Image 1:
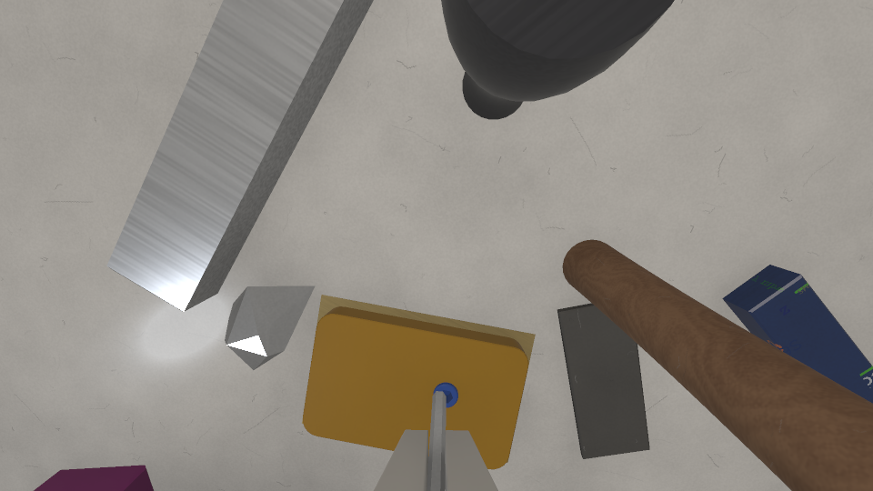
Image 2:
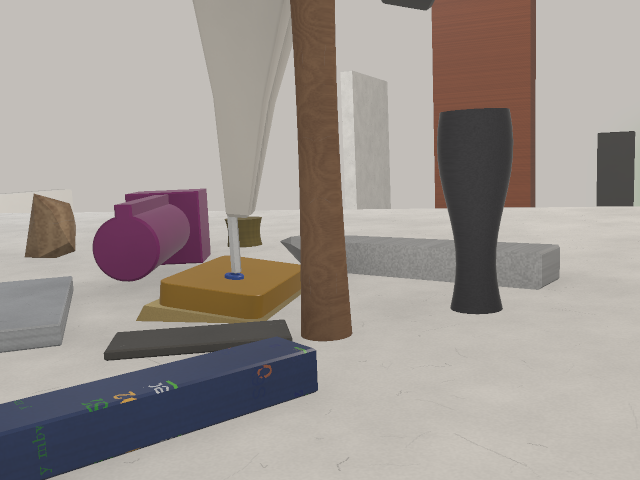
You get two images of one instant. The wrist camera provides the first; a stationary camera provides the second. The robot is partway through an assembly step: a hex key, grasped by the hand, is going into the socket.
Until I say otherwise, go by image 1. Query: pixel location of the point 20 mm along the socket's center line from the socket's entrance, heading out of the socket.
(445, 433)

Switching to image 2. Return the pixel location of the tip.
(236, 272)

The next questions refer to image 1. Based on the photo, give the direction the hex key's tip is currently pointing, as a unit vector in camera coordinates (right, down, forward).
[0.03, -0.23, 0.97]

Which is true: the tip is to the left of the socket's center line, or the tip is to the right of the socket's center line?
Left

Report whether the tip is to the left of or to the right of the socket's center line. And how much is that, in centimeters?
0.21 cm left

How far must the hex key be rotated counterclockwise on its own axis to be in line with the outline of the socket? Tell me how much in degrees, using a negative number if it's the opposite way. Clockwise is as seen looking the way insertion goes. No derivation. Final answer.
-10

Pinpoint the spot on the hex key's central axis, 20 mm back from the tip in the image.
(437, 441)

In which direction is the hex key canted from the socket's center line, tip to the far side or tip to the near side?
Near side

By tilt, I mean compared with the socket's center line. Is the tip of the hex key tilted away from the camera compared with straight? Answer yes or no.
no

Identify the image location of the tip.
(439, 395)

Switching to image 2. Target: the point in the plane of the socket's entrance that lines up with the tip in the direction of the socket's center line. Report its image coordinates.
(236, 273)

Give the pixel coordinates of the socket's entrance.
(234, 274)

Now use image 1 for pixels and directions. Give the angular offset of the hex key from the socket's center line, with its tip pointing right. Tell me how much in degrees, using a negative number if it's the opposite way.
0

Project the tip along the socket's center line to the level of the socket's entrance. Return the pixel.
(439, 395)

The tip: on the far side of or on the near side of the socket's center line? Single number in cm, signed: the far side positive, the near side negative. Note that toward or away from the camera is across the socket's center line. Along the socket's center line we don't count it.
-0.04

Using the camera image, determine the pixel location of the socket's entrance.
(445, 396)

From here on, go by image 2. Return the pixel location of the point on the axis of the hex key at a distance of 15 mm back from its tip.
(234, 238)

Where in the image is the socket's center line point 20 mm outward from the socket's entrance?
(237, 228)
